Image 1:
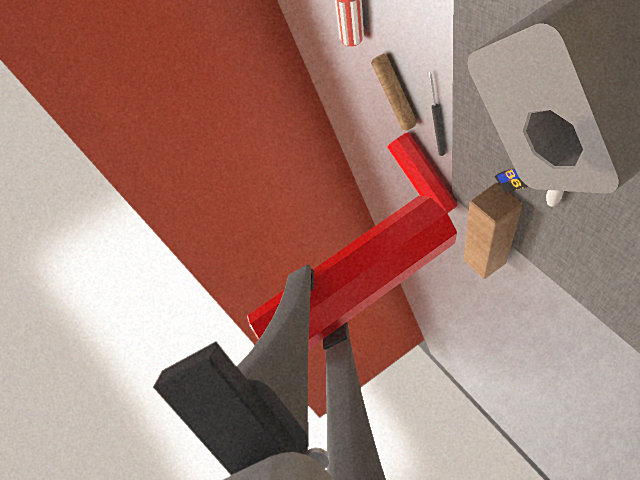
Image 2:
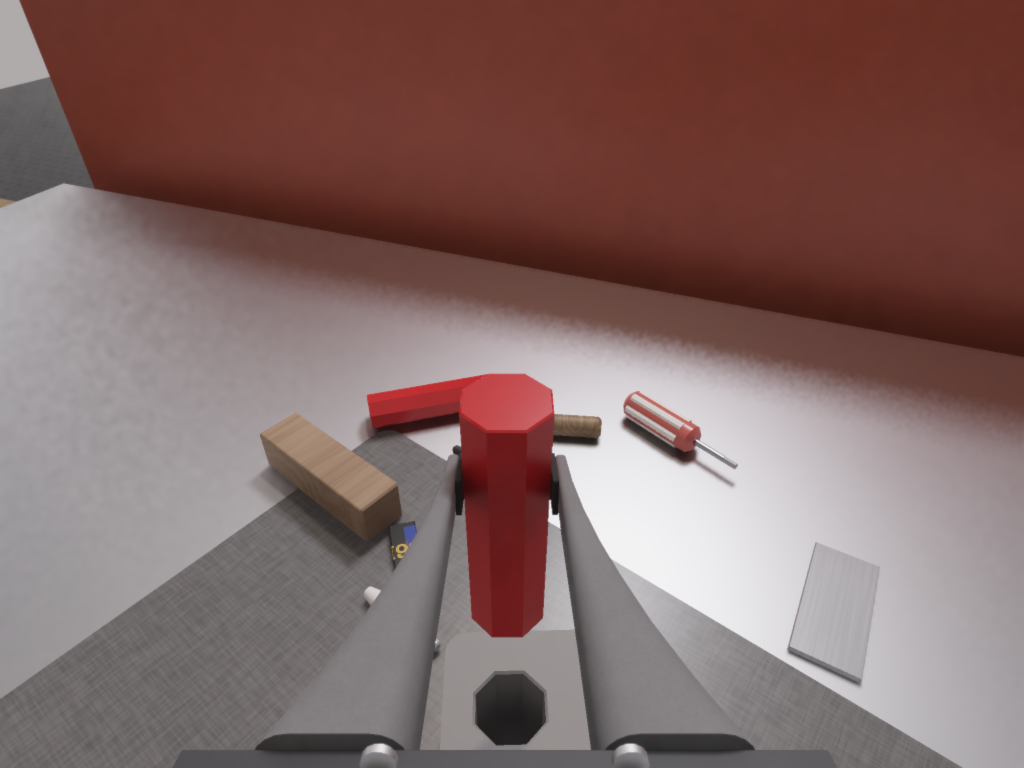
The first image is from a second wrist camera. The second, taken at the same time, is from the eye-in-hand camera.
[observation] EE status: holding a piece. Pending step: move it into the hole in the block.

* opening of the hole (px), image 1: (551, 140)
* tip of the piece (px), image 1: (437, 218)
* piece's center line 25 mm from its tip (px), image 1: (392, 250)
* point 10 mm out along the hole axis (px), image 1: (534, 152)
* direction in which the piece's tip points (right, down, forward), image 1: [0.82, -0.56, 0.12]
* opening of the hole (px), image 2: (510, 706)
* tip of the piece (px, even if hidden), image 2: (507, 606)
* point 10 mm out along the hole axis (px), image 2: (510, 694)
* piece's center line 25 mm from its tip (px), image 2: (507, 561)
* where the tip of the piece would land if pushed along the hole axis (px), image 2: (507, 695)
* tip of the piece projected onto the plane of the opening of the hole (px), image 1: (544, 142)
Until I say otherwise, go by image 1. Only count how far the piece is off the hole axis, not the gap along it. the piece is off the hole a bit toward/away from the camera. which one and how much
away, 4.8 mm
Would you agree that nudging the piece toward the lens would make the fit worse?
No
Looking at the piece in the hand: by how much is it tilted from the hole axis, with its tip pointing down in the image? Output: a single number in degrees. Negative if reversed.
0.0
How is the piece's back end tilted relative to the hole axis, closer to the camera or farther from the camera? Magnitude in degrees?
0.0 degrees
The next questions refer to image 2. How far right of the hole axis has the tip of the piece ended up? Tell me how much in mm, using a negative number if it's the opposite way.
-1.0
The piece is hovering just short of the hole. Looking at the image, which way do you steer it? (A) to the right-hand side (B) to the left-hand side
A
